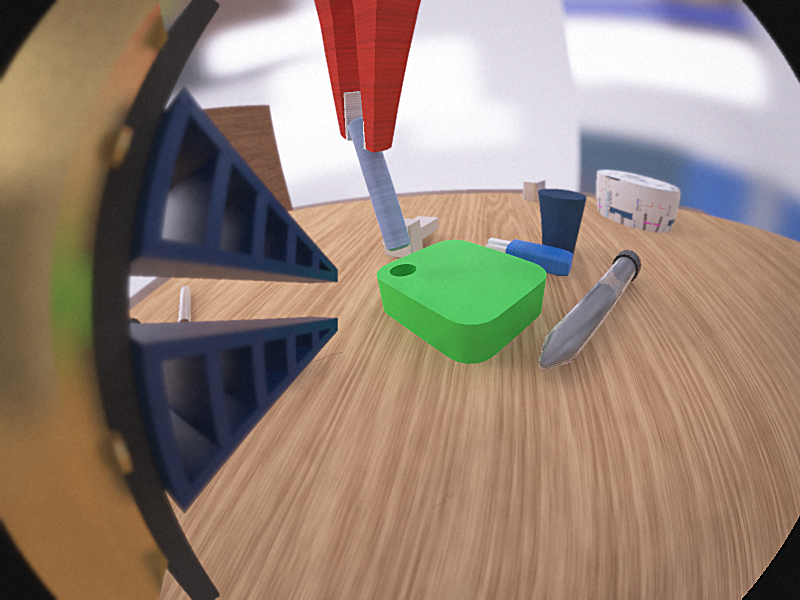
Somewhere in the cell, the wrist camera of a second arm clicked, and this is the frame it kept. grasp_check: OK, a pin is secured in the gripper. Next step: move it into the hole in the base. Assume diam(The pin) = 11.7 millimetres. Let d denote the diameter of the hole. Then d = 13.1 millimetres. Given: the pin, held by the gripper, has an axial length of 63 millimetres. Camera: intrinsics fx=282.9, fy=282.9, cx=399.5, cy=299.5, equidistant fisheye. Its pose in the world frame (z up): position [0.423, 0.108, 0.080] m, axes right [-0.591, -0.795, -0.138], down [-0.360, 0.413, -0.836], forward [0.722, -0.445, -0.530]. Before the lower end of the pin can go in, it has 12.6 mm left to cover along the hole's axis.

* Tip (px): [399, 248]
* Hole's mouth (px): [403, 269]
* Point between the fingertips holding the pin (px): [363, 143]
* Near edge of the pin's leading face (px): [399, 249]
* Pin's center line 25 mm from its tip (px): [383, 195]
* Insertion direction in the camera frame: [0.14, 0.84, 0.53]
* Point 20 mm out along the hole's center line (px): [397, 230]
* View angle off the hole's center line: 64°
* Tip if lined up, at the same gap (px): [399, 245]
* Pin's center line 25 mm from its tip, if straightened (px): [391, 194]
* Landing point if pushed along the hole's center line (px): [403, 272]
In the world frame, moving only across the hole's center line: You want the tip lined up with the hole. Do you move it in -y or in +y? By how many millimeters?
1.8 mm -y
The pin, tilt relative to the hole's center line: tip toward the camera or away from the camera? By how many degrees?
16° toward
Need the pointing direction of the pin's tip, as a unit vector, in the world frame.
[-0.30, 0.03, -0.95]
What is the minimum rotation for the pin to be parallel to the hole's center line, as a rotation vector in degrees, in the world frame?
[-1, -17, 0]
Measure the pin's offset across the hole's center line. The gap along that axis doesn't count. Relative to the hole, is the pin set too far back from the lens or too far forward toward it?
Too far forward toward the lens, 3.0 mm.
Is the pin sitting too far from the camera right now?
No
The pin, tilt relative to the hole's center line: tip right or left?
Right
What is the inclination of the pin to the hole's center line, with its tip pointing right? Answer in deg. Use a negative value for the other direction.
8
